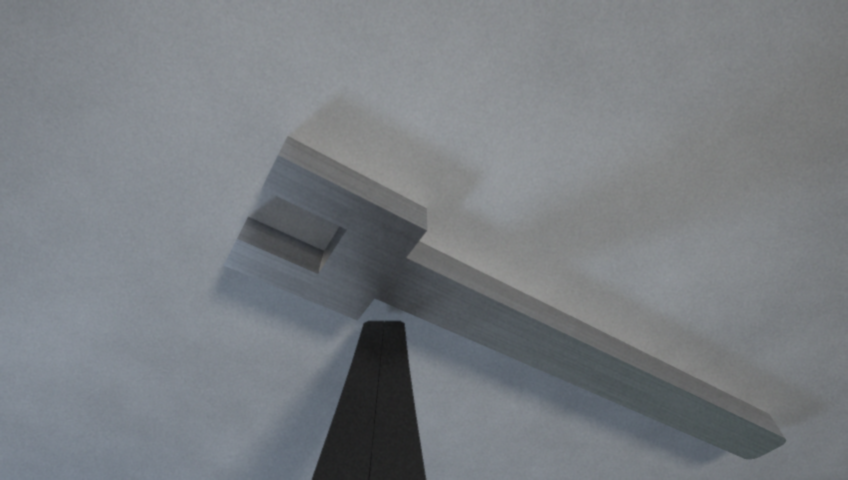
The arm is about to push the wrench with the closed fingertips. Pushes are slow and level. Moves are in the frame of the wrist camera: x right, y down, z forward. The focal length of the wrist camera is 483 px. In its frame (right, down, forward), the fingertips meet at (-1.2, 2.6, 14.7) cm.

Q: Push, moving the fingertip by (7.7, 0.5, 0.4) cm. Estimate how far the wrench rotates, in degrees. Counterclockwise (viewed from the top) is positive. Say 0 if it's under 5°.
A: 0

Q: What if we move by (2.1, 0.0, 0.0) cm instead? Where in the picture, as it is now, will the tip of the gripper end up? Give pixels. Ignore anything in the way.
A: (455, 325)

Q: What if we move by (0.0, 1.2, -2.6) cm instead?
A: (376, 390)
